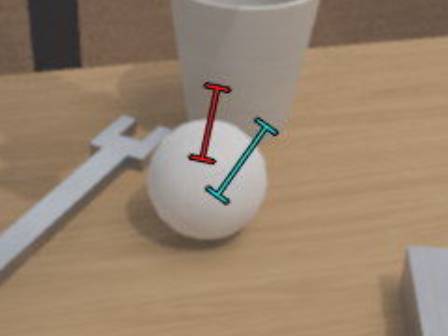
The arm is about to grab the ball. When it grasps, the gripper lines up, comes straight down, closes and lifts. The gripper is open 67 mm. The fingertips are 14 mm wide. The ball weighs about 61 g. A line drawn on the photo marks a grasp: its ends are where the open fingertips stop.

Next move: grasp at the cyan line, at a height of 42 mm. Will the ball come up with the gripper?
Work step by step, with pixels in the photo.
Open fingertips: [217, 195] and [266, 126]
Way in: clear.
The fingers overlap it by 14 mm from their tips.
They meet a corner or a slope.
That's too steep for friction to hold.
Answer: No.
